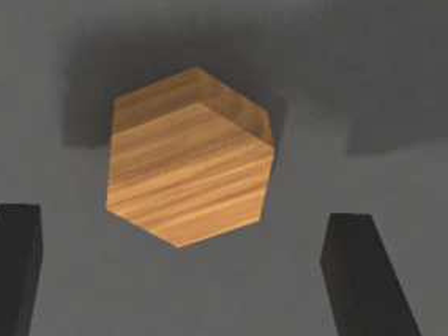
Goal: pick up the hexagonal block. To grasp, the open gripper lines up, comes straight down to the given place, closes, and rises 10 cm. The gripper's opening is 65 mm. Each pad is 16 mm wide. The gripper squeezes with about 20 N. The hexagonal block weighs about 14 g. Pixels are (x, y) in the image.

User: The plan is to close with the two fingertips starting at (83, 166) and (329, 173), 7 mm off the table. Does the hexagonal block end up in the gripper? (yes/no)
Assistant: yes
